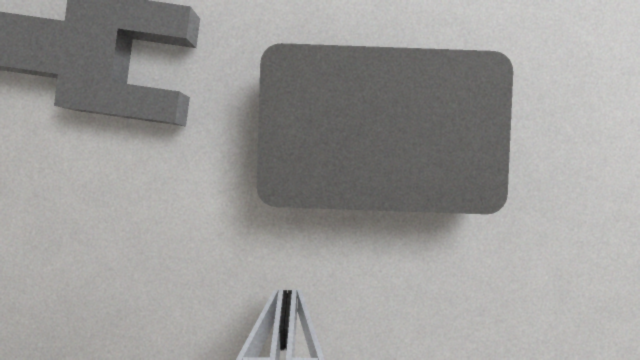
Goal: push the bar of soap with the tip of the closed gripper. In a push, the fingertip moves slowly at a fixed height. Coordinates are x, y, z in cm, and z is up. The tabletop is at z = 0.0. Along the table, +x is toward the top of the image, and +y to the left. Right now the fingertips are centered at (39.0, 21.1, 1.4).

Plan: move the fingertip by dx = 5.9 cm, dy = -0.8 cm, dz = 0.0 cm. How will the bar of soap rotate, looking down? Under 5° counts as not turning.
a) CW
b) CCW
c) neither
a
